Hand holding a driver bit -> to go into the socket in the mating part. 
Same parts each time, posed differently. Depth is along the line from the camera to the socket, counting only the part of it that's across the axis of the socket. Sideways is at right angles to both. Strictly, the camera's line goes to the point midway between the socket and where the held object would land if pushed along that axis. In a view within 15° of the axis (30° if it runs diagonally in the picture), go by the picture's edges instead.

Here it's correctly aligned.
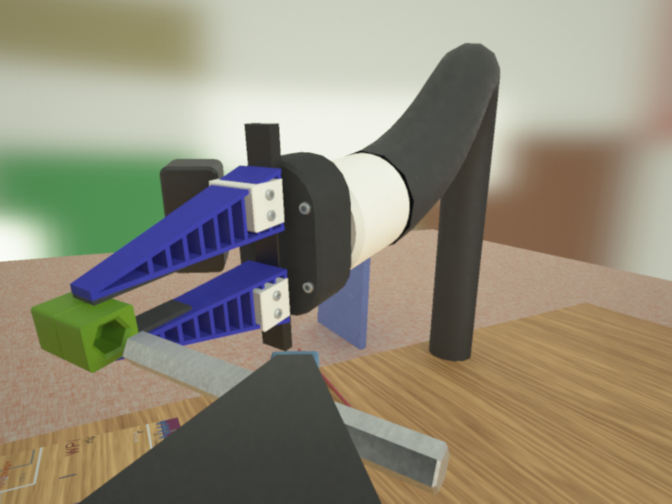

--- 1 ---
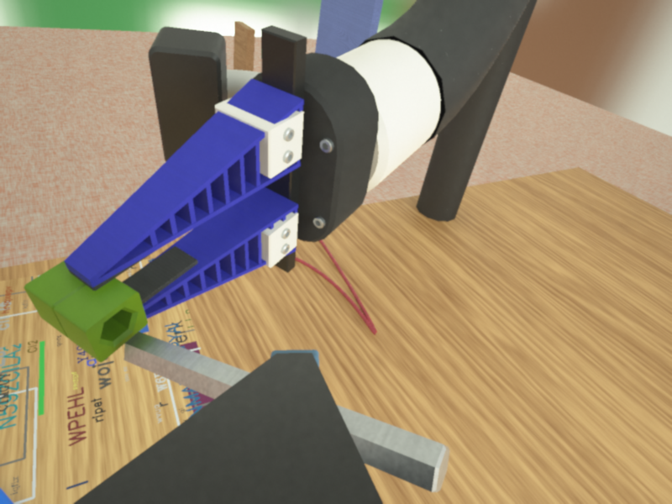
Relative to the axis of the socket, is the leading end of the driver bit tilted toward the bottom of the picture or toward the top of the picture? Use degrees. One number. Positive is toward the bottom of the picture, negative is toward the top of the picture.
+9

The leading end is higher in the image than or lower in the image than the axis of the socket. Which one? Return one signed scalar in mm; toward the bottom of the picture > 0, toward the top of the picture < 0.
+2

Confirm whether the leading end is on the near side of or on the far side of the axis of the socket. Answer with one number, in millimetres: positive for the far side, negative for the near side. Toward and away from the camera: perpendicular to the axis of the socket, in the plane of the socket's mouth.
+5

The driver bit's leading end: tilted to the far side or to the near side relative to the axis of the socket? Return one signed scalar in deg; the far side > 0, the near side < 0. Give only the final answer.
+16

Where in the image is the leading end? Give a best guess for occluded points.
x=136, y=347

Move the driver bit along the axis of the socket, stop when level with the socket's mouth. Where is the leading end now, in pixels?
x=124, y=339

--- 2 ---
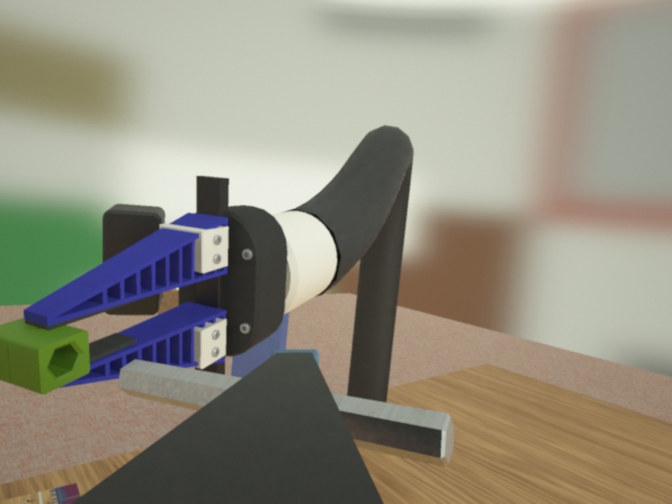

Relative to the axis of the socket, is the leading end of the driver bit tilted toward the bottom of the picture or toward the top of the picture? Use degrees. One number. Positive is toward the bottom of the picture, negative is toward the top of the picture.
+3

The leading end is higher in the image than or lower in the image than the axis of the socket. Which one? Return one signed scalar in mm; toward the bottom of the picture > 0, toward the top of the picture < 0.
-1

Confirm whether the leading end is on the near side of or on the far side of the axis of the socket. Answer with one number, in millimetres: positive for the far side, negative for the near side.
-4

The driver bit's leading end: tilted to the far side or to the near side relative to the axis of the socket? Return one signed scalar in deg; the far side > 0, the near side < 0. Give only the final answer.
+10

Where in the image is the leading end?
x=130, y=376

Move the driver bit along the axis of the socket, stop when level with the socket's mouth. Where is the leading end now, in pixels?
x=56, y=354

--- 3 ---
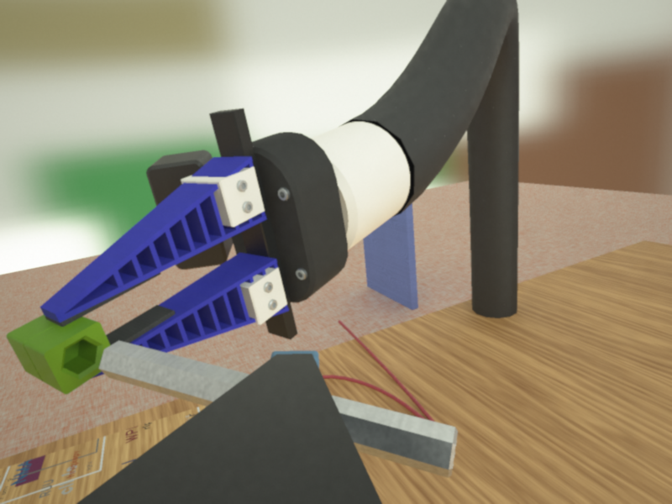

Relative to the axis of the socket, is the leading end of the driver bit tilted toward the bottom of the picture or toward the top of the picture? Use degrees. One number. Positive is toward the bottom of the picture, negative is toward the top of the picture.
+6

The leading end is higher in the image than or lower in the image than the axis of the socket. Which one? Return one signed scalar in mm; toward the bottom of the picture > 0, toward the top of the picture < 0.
-3

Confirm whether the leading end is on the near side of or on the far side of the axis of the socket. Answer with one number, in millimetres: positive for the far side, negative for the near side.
-4

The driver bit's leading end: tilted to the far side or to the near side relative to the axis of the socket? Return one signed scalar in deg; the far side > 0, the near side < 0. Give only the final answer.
-14

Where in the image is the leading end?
x=112, y=358

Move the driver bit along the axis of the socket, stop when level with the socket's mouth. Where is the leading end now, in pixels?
x=75, y=342

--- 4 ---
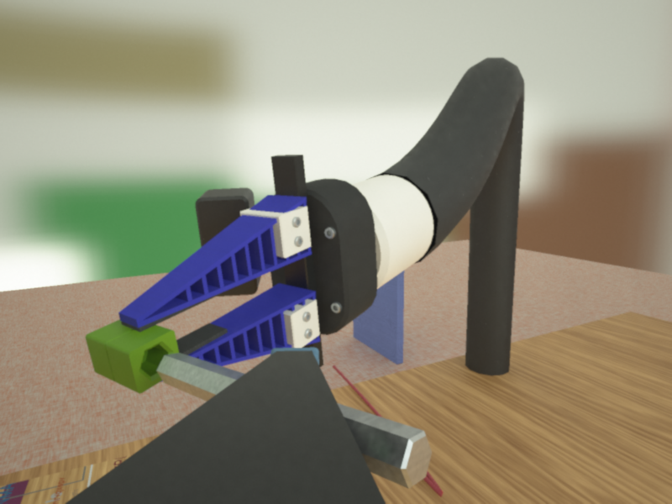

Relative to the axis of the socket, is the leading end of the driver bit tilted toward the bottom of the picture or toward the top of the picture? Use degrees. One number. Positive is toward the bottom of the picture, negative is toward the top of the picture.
+1

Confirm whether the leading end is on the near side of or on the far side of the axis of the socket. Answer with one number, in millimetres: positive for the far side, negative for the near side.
-2

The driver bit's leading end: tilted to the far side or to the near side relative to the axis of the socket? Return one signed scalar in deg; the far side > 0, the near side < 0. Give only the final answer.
+11

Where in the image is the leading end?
x=170, y=367

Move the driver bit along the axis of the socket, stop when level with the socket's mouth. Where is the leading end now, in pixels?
x=150, y=359

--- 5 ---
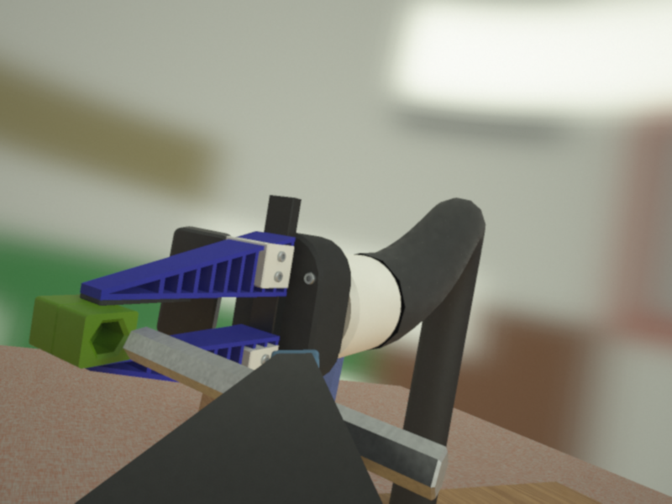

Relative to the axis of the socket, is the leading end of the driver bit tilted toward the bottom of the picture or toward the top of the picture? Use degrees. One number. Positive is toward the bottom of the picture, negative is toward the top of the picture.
-1

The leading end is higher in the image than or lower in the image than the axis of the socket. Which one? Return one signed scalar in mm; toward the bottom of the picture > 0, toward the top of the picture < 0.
-2

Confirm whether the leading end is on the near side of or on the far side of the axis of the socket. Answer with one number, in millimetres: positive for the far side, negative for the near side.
+1

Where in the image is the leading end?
x=137, y=342

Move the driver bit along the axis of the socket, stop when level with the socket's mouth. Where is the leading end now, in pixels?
x=116, y=334

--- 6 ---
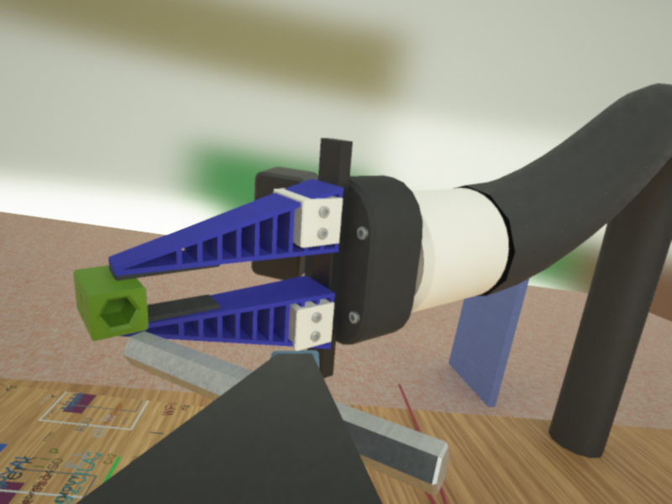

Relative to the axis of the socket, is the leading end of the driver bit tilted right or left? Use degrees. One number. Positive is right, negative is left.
-23

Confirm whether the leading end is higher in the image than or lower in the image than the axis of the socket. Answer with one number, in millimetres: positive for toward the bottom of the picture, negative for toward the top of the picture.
+2

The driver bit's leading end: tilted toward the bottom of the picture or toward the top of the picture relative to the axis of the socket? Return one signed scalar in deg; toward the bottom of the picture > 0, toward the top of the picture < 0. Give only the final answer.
+1

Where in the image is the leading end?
x=136, y=347

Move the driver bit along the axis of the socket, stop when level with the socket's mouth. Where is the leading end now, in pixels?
x=119, y=320

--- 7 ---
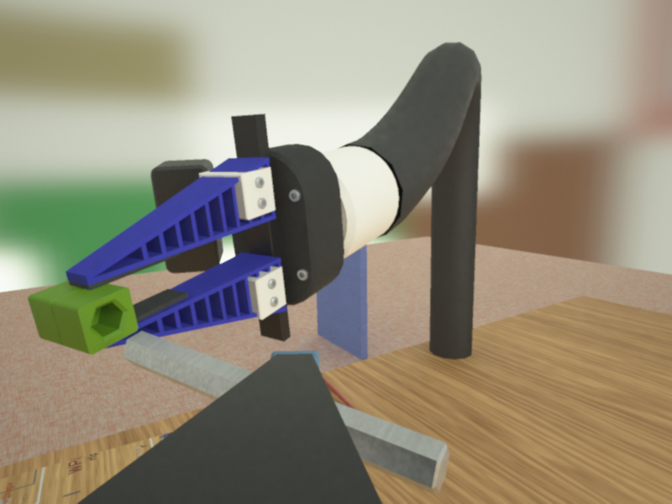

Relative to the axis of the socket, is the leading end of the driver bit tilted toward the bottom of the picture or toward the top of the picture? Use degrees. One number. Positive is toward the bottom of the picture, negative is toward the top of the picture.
-4

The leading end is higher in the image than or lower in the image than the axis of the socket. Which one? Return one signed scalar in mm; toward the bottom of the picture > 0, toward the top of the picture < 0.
+5

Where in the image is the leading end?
x=136, y=347

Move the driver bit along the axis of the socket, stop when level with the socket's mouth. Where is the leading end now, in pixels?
x=106, y=338
